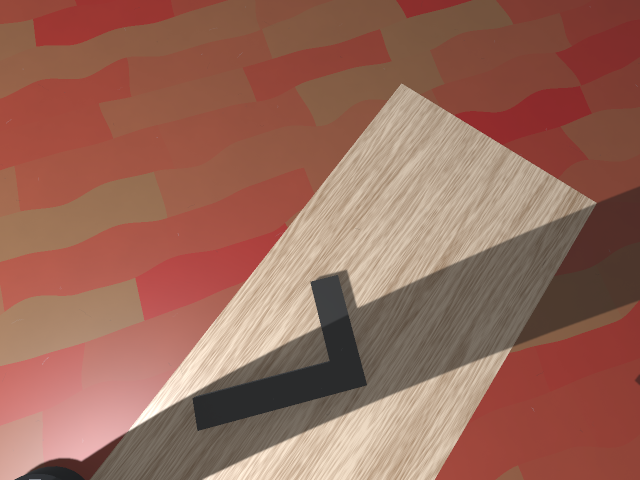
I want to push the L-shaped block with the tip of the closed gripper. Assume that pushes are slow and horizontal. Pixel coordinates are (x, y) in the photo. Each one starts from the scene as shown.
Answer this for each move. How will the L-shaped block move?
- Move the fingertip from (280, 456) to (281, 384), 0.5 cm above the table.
It slides, and turns clockwise by about 10° (seen from above).
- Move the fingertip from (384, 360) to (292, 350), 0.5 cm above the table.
It slides, and turns counterclockwise by about 15° (seen from above).
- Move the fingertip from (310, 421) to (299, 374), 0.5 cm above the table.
It slides along with almost no turn.
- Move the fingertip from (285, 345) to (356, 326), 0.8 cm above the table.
It slides, and turns clockwise by about 10° (seen from above).
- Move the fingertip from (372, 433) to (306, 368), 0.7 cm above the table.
It slides, and turns counterclockwise by about 15° (seen from above).
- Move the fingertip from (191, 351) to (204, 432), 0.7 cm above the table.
It slides, and turns counterclockwise by about 15° (seen from above).
